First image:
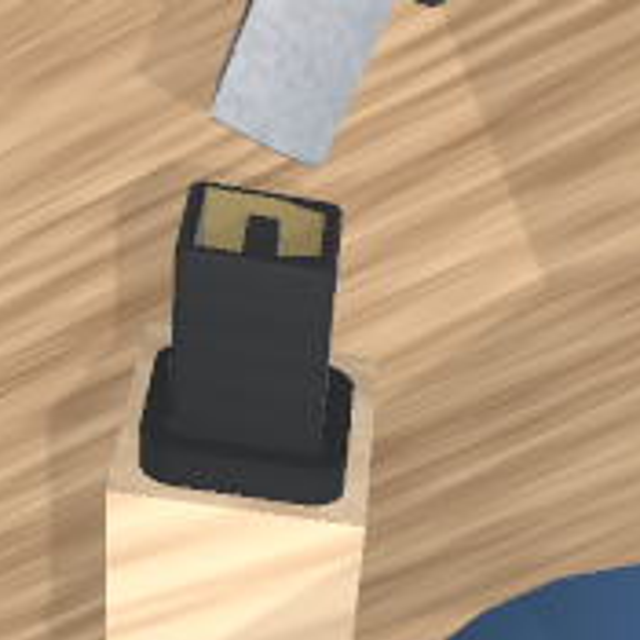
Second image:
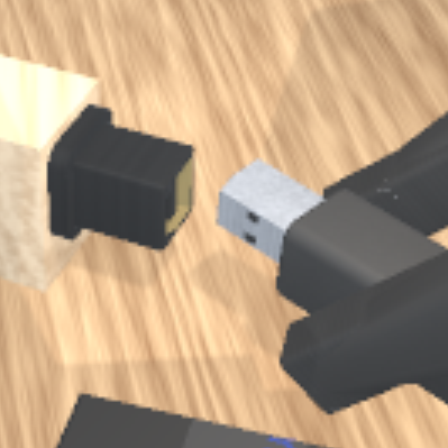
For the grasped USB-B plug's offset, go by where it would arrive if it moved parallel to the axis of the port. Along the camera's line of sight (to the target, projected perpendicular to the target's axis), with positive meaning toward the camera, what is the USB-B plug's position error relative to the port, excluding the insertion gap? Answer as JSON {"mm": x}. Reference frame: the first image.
{"mm": 3.6}
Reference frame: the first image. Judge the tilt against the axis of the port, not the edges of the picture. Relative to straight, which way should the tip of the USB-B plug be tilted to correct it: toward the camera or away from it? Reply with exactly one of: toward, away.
away
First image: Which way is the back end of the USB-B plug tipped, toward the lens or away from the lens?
Away from the lens
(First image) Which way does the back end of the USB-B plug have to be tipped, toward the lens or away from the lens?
Toward the lens
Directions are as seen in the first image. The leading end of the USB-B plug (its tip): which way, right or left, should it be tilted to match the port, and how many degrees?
Right, 19°
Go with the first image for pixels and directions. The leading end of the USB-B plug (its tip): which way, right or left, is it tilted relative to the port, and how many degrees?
Left, 19°
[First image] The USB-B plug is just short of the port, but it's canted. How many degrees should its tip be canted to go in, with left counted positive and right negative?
-19°
